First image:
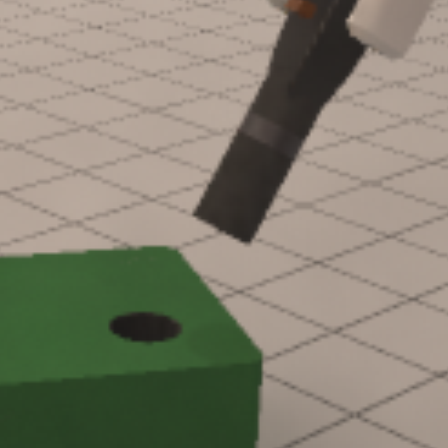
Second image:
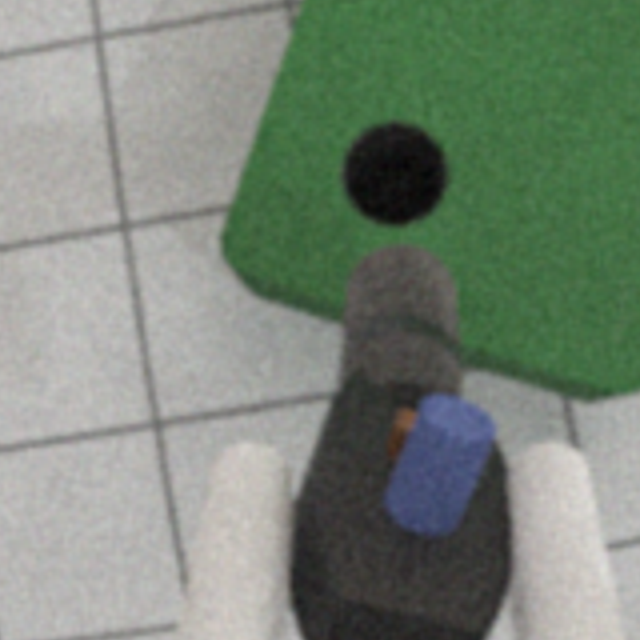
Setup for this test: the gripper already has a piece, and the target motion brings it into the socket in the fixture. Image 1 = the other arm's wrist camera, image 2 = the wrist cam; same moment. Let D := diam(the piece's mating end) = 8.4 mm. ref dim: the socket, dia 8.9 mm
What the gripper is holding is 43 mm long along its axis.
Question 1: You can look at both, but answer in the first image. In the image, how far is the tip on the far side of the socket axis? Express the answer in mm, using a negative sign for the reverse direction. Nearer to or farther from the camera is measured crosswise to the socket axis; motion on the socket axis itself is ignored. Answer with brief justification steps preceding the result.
Tip at (220, 230), socket at (145, 326)
Gap along the axis ≈ 11.0 mm
Pushed straight in, it lands at (216, 309)
Its miss has a component of 21.9 px to the far side
Scale that way ≈ 3.13 px/mm
Offset = 21.9 / 3.13 = 7.0 mm
=> 7.0
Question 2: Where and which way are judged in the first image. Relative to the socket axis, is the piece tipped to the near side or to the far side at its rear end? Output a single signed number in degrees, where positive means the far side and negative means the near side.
19
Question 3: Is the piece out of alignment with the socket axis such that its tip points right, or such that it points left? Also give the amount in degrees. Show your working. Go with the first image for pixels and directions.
Tip at (220, 230)
30 mm back along its center line: (330, 24)
If it were straight, that would be at (233, 3)
The difference has a component of 101.4 px right
At about 7.91 px/mm, that's 101.4 / 7.91 = 12.8 mm
Its rear end leans asin(12.8 / 30) = 25° that way, so its tip points left
=> left, 25°
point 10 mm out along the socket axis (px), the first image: (148, 253)
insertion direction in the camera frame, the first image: [-0.03, 0.96, 0.30]
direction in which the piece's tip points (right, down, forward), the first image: [-0.47, 0.88, 0.00]
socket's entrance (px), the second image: (395, 173)
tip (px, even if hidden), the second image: (400, 292)
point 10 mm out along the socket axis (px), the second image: (397, 149)
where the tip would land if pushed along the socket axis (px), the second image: (397, 306)
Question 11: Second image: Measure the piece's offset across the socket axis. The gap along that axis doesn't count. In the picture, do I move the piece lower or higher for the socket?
Move it higher in the picture.
